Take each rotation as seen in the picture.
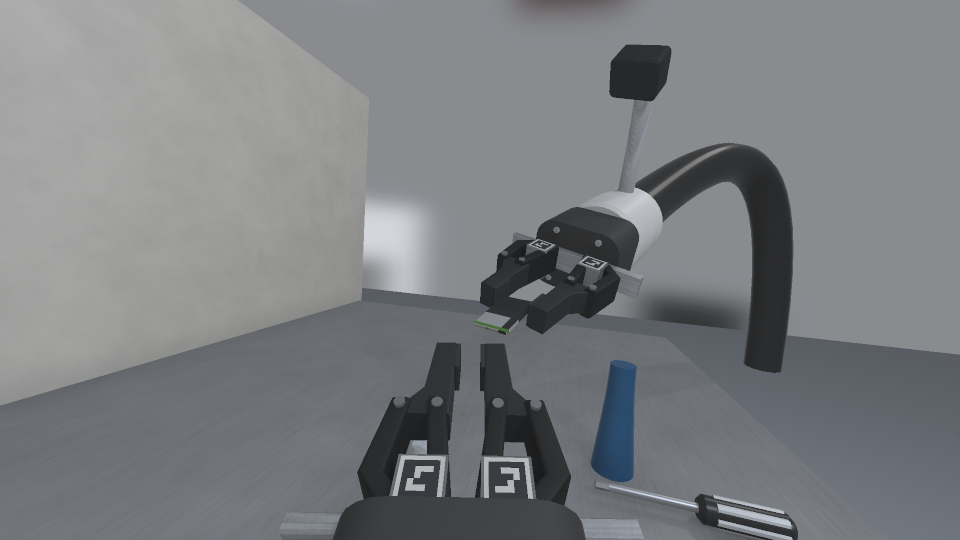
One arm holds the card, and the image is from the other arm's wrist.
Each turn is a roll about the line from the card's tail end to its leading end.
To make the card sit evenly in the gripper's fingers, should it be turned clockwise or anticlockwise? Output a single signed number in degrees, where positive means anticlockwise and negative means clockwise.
-14

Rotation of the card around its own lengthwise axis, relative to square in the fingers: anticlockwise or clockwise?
anticlockwise
